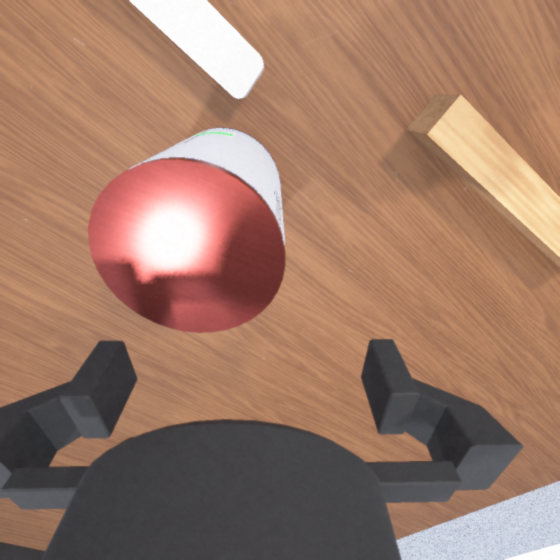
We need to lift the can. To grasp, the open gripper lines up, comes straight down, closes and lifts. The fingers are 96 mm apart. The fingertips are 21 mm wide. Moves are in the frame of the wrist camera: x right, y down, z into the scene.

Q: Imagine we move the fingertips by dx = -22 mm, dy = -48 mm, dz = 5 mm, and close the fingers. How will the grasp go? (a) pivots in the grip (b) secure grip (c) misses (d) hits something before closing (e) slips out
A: b
